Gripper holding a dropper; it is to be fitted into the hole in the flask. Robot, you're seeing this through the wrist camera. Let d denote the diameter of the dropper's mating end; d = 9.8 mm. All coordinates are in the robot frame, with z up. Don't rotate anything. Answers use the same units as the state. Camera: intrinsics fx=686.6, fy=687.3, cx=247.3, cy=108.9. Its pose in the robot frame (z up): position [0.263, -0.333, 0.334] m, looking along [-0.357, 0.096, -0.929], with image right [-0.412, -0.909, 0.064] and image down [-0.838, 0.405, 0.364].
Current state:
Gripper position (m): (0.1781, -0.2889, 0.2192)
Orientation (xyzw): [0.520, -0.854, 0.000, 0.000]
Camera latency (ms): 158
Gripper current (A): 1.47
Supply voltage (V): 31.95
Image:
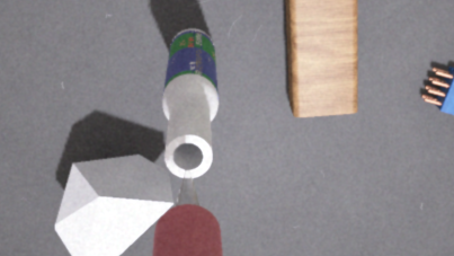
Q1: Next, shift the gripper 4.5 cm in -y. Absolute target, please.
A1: (0.1781, -0.3339, 0.2192)

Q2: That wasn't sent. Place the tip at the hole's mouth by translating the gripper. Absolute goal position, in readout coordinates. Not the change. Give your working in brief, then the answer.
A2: Now at (0.1781, -0.2889, 0.2192)
Move by (0.0000, 0.0000, -0.0111)
x: 0.1781 + 0.0000 = 0.1781
y: -0.2889 + 0.0000 = -0.2889
z: 0.2192 - 0.0111 = 0.2081
Final answer: (0.1781, -0.2889, 0.2081)

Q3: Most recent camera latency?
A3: 158 ms
